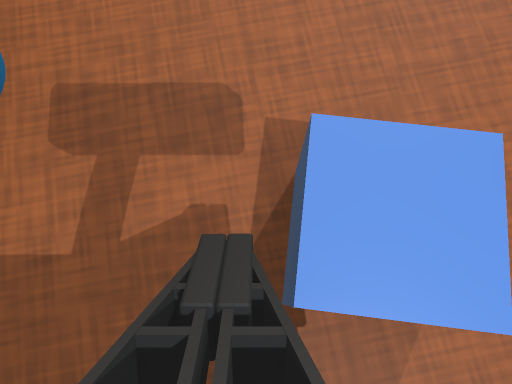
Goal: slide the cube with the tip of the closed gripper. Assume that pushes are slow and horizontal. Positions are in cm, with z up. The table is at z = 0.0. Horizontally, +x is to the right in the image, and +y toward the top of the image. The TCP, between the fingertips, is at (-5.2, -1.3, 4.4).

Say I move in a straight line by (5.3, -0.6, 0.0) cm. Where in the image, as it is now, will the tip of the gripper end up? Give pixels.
(403, 275)

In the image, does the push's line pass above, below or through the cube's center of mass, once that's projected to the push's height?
Below it

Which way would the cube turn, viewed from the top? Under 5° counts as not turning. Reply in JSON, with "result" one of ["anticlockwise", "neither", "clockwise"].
{"result": "anticlockwise"}
